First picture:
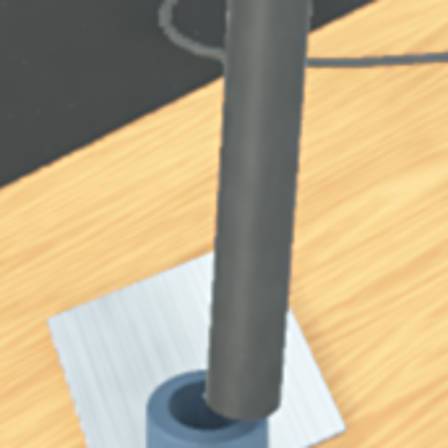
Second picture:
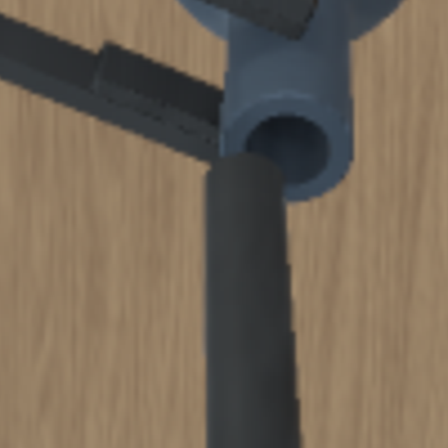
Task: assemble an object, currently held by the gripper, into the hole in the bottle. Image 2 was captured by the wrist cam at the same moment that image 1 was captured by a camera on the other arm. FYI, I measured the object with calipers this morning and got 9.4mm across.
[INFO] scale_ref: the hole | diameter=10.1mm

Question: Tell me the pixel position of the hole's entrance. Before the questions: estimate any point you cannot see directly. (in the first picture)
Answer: [207, 404]
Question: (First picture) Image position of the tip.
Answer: [243, 398]
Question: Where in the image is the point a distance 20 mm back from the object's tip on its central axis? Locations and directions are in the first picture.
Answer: [253, 242]
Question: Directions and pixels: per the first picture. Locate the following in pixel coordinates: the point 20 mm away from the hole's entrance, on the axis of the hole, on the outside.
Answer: [207, 260]
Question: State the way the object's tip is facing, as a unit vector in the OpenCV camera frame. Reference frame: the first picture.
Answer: [-0.05, 0.98, 0.19]
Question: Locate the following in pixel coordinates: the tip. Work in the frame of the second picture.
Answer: [243, 184]
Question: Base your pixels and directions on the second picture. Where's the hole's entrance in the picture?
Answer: [287, 151]
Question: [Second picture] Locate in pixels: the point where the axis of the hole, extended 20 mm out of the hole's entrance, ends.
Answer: [285, 258]
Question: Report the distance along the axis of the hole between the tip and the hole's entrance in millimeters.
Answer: 3 mm
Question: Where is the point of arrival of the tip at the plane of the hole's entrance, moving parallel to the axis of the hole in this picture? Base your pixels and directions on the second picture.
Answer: [244, 167]
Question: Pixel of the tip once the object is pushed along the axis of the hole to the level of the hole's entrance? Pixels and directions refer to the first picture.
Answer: [243, 422]
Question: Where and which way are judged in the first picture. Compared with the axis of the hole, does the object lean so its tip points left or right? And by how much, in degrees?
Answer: left, 3 degrees
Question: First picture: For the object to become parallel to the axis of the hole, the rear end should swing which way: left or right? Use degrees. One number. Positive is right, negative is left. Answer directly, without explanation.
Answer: -3
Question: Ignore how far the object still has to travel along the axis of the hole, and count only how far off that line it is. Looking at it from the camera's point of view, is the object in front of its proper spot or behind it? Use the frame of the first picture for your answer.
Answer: front
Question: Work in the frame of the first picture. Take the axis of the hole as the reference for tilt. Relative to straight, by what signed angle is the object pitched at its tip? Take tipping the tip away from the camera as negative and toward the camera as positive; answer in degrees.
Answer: +5°
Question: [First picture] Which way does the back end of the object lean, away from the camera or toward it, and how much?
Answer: Away from the camera, 5 degrees.
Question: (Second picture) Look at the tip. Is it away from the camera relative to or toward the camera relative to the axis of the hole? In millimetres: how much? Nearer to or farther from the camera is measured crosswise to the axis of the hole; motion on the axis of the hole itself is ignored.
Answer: away, 3 mm
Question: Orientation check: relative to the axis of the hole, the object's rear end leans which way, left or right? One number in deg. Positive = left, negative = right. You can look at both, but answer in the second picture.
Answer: -3
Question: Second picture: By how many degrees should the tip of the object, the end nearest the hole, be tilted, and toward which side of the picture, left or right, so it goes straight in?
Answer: 3° to the right
